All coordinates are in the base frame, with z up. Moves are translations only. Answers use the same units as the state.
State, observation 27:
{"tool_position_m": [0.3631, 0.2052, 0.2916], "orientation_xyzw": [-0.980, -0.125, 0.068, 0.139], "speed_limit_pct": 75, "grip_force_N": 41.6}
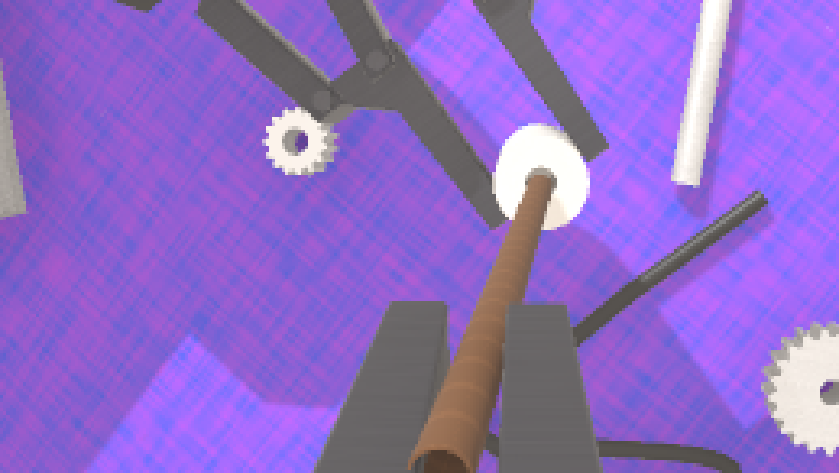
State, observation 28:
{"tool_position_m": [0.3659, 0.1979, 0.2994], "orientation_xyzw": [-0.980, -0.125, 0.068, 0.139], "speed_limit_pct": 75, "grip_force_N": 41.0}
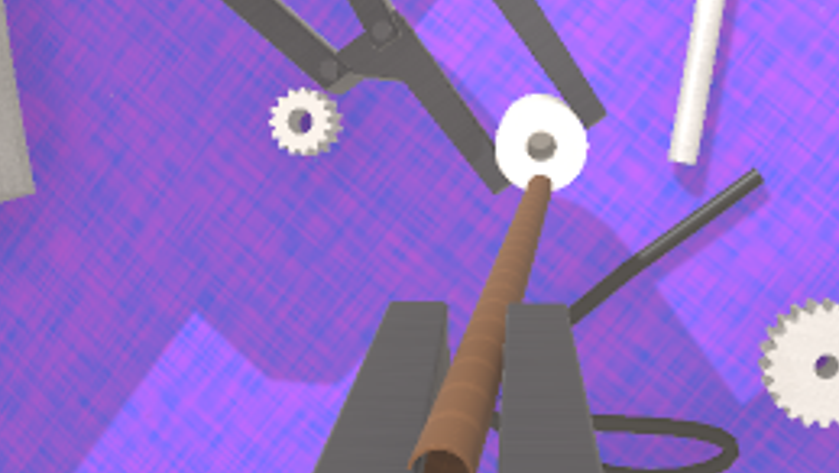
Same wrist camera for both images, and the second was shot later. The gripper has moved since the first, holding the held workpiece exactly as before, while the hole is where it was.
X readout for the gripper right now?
0.3659 m
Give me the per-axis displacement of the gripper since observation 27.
[0.0028, -0.0073, 0.0078]
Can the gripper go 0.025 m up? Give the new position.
[0.3659, 0.1979, 0.3244]
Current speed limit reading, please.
75%
